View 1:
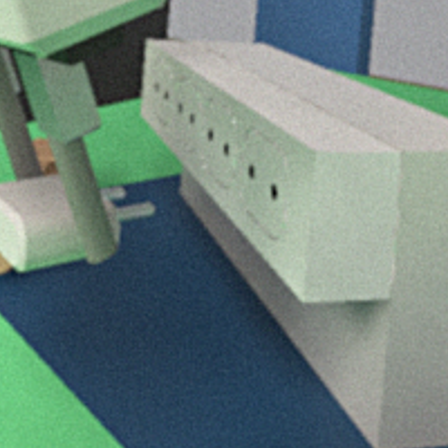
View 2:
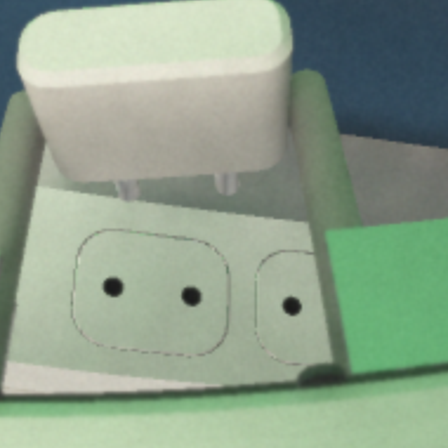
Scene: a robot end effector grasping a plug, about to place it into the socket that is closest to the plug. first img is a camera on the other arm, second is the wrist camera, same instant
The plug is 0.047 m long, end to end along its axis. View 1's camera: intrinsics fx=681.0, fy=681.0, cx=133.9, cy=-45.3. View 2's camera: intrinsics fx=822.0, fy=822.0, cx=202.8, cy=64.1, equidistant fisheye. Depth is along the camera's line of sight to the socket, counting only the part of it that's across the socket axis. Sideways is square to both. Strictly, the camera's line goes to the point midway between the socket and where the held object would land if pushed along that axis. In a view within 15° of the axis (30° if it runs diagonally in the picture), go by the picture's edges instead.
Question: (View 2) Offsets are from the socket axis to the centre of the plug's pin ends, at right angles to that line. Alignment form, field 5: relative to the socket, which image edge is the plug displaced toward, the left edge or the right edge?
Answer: Left edge

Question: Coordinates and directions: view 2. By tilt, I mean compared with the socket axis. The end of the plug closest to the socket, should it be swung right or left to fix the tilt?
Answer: It should be swung left.

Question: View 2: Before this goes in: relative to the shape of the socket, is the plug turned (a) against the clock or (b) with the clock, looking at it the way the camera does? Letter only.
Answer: a

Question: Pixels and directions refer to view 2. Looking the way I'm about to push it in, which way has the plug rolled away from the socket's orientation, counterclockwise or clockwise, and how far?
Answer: Counterclockwise, 5°.

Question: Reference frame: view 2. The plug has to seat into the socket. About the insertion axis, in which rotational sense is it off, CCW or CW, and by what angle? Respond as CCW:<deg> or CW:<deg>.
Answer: CCW:5

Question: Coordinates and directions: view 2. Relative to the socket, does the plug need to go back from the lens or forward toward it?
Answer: Forward toward the lens, 4 mm.
